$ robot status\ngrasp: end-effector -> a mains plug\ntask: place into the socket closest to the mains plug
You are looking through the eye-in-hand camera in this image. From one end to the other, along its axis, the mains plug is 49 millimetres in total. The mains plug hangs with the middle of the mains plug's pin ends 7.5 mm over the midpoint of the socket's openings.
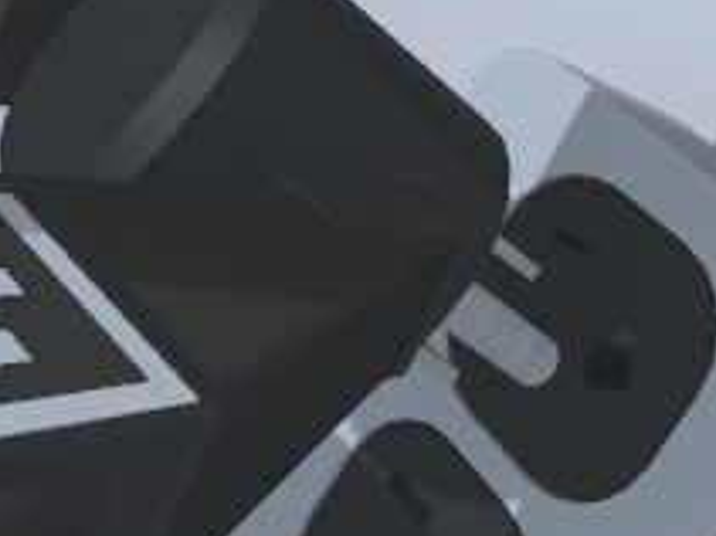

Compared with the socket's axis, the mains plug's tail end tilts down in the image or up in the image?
up
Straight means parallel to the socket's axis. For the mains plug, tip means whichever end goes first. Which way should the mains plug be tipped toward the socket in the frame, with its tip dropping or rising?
rising
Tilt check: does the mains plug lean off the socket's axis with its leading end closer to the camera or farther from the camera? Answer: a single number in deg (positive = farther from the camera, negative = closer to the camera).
-7.3
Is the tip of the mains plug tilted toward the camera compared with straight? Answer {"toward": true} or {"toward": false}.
{"toward": true}
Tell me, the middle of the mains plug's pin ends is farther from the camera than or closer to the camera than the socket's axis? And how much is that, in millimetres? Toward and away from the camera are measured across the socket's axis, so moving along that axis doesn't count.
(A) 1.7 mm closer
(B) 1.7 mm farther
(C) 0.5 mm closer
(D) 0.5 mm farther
B
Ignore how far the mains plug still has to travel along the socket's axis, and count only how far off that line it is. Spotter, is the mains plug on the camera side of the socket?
No
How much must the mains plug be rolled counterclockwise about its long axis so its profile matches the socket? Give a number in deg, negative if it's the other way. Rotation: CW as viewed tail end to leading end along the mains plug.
-6.7
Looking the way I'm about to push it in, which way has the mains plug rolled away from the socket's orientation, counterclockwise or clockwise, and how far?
Counterclockwise, 6.7°.
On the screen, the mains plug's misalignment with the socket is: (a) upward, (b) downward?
(b) downward
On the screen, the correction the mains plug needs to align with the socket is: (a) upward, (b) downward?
(a) upward
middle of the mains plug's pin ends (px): (508, 337)
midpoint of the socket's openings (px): (571, 331)
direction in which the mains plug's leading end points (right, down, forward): [0.59, 0.55, 0.59]
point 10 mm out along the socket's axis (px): (511, 316)
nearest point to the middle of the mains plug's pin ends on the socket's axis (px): (526, 320)
